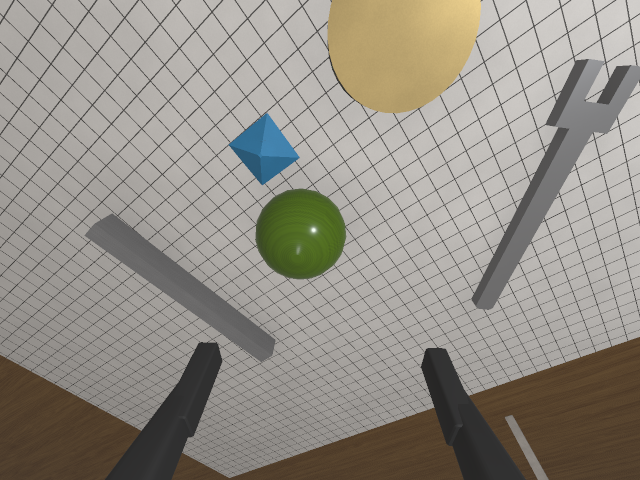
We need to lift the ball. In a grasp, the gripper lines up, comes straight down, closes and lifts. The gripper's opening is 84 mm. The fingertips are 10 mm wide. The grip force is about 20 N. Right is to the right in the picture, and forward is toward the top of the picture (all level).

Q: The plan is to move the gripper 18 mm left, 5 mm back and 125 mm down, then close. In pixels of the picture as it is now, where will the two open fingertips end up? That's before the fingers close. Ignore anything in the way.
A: [251, 228] and [353, 230]

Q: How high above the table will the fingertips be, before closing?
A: 28 mm

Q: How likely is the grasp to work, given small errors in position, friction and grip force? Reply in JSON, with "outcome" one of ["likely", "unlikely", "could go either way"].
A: {"outcome": "likely"}
